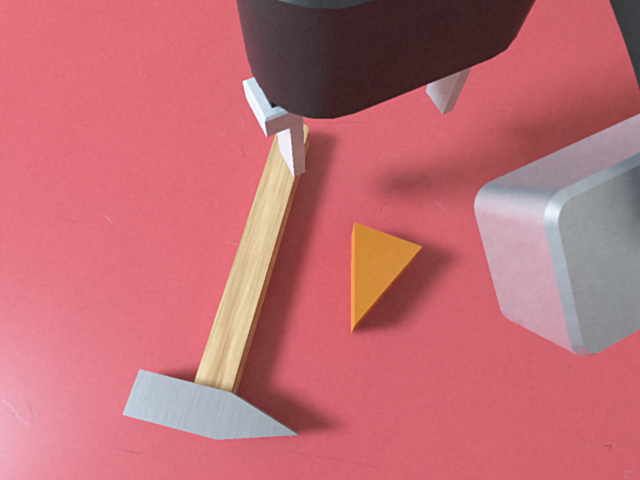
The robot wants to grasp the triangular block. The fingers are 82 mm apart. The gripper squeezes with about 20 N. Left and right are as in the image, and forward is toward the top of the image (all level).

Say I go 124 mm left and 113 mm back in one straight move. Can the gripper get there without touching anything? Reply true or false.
true
